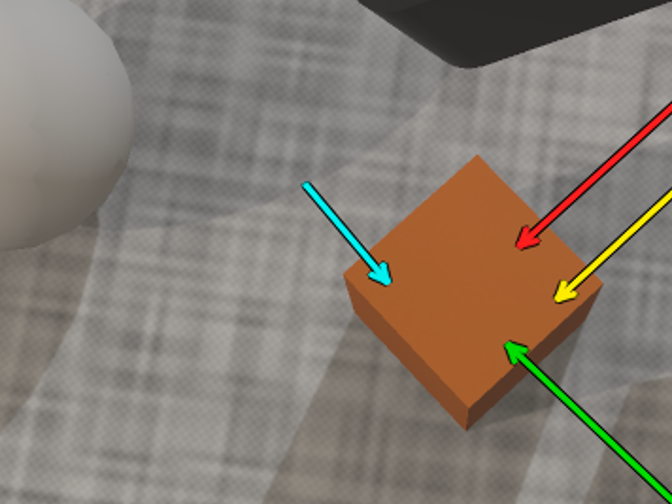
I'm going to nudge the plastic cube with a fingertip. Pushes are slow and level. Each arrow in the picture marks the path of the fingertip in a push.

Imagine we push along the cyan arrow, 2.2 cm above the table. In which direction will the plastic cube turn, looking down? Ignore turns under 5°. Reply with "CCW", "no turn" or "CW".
CCW
